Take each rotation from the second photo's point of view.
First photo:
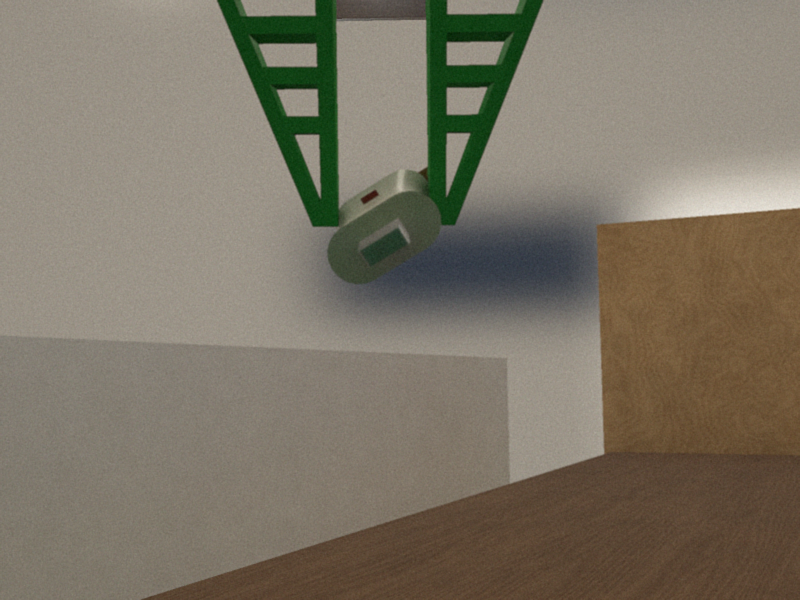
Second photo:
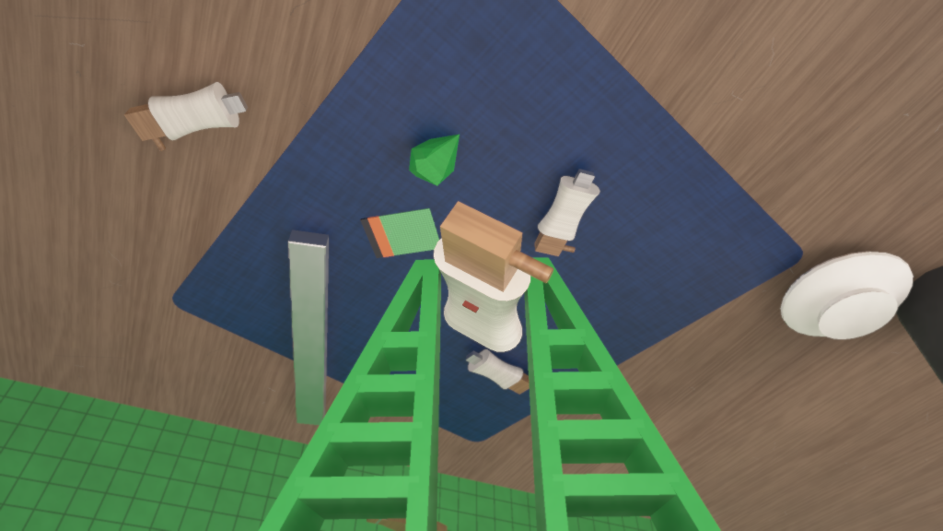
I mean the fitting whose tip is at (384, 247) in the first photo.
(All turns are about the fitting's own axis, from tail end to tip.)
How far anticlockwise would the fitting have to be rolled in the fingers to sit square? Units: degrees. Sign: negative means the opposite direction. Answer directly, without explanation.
+31
